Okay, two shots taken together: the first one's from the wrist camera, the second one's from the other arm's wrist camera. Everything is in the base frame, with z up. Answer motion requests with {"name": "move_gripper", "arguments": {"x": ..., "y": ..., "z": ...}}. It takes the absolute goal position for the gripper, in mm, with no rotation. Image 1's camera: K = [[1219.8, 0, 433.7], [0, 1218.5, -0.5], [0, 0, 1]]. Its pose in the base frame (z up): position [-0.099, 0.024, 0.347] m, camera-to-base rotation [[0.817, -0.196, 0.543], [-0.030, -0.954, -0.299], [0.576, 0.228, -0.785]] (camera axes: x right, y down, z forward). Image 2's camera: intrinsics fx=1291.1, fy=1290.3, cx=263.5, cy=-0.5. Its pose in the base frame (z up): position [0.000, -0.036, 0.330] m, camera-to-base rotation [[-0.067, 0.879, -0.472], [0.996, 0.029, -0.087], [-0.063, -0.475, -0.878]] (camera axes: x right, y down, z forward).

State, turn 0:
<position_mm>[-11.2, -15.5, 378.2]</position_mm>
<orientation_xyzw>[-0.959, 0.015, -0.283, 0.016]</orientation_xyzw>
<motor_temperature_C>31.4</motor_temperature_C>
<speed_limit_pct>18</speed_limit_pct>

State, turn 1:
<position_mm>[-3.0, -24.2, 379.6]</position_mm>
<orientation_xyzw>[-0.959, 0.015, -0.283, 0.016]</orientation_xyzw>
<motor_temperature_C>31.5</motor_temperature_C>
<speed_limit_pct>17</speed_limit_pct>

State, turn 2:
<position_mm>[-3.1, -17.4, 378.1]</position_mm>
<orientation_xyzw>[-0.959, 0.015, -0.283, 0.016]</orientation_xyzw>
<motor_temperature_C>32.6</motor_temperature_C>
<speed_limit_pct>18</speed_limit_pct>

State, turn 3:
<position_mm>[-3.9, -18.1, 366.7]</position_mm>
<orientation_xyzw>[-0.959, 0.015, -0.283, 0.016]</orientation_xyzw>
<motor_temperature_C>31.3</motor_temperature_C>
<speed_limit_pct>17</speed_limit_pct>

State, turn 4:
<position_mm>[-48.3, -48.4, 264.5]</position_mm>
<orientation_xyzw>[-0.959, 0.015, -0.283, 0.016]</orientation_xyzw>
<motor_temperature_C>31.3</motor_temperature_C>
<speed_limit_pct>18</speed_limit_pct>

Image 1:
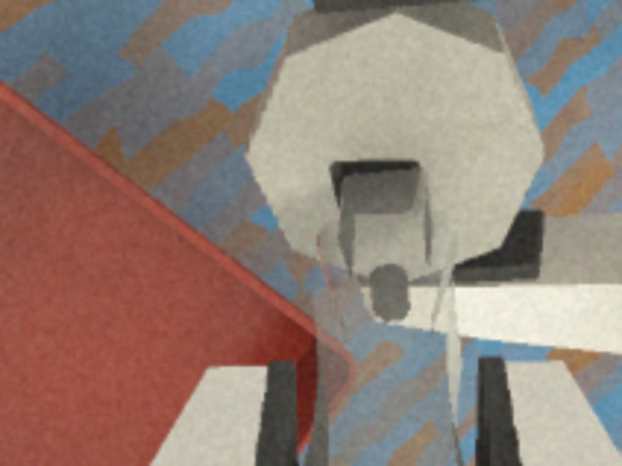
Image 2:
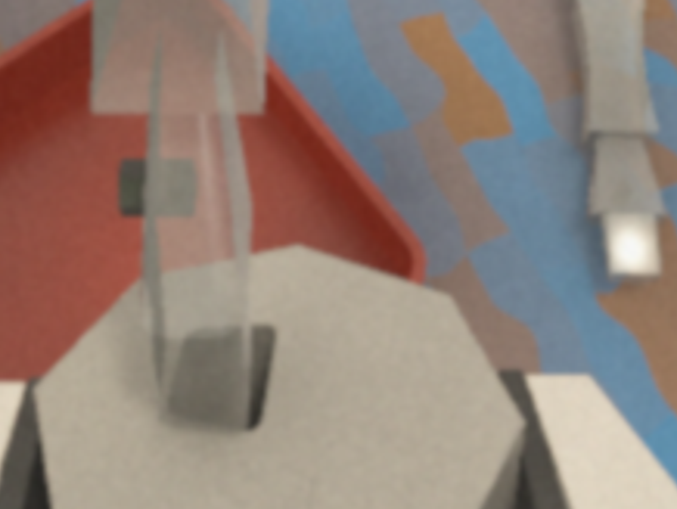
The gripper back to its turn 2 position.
{"name": "move_gripper", "arguments": {"x": -3.1, "y": -17.4, "z": 378.1}}
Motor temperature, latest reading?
31.3 C
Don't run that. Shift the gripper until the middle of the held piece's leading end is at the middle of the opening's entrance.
{"name": "move_gripper", "arguments": {"x": -49.5, "y": -47.2, "z": 263.5}}
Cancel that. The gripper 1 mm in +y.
{"name": "move_gripper", "arguments": {"x": -48.3, "y": -47.4, "z": 264.5}}
